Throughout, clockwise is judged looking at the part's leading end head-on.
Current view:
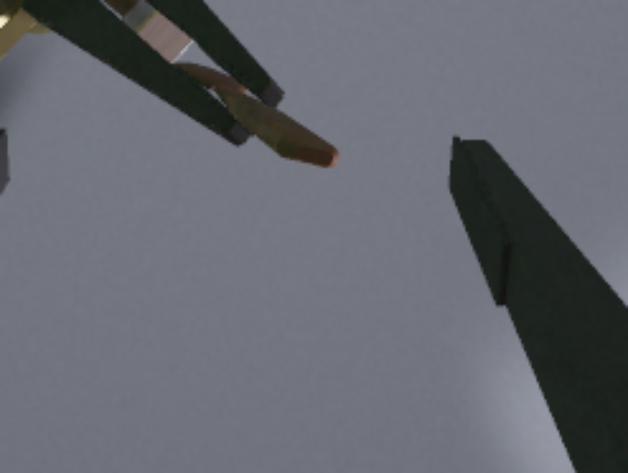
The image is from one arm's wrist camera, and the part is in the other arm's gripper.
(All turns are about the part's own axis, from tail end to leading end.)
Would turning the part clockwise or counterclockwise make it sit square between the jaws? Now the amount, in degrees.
clockwise, 26°
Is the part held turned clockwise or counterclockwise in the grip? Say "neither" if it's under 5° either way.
counterclockwise
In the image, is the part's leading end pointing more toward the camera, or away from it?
toward
